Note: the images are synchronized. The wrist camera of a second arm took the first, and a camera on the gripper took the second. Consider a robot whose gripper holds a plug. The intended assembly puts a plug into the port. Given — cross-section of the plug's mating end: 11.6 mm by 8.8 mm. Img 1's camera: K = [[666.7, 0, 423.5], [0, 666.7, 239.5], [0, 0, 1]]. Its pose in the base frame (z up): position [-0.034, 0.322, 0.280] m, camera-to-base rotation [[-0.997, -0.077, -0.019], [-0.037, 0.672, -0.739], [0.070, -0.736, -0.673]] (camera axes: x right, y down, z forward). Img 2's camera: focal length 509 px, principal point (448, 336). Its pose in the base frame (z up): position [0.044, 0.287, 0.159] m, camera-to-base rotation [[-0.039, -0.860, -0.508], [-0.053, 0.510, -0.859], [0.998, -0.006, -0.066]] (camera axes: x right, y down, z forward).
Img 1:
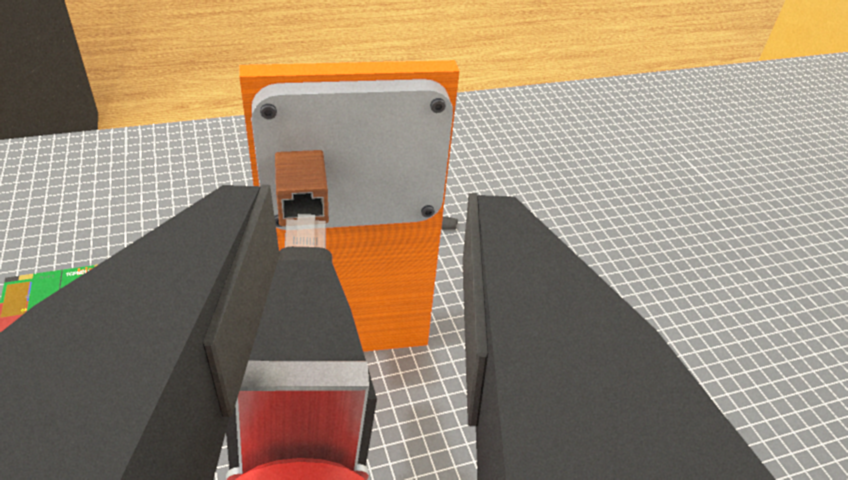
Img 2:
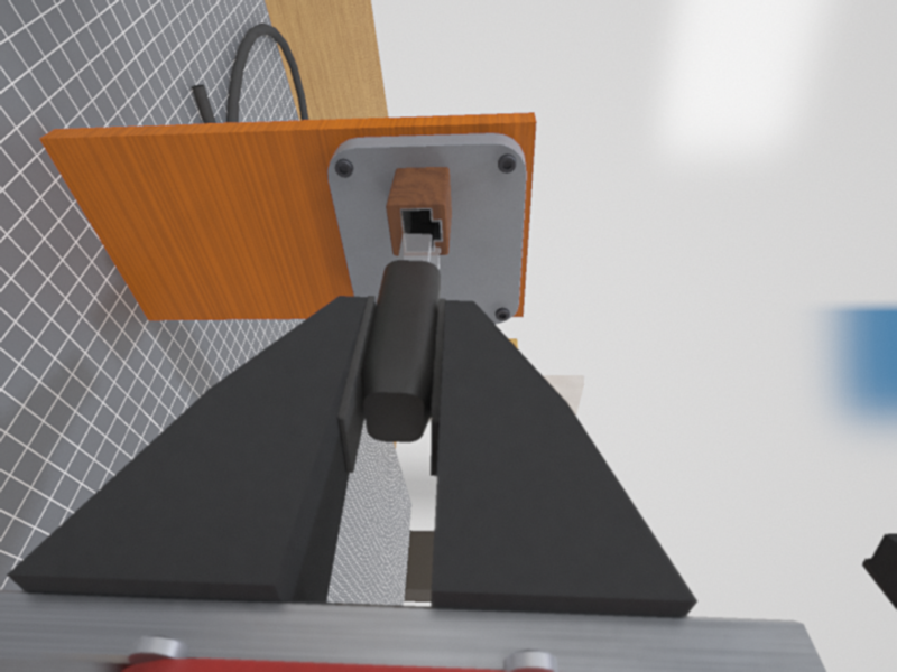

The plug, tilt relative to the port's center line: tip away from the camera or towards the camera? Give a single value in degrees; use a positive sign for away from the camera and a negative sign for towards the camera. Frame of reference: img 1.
+1
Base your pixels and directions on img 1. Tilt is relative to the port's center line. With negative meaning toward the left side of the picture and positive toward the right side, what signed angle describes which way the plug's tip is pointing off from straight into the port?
+4°
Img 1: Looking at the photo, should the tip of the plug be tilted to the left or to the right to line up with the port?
To the left.
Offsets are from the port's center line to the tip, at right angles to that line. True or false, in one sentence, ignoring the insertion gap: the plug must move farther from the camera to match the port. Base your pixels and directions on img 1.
True, it must move farther from the camera.
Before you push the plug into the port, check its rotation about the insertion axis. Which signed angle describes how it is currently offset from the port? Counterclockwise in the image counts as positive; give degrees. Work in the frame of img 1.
-5°
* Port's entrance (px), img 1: (303, 207)
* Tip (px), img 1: (305, 228)
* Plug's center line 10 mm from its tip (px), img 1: (305, 249)
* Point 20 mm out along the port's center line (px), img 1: (306, 250)
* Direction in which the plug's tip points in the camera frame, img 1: [-0.11, -0.66, 0.74]
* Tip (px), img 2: (417, 255)
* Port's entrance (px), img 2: (418, 231)
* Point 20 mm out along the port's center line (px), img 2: (410, 277)
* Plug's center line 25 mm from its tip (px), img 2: (408, 316)
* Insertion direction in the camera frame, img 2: [0.04, -0.68, 0.73]
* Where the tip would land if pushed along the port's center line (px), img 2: (420, 232)
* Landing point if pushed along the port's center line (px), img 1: (304, 206)
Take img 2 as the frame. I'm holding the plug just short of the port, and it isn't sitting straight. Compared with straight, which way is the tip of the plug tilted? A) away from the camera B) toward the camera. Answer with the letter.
A
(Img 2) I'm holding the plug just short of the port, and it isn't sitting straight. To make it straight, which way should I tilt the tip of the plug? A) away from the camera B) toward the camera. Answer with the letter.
B
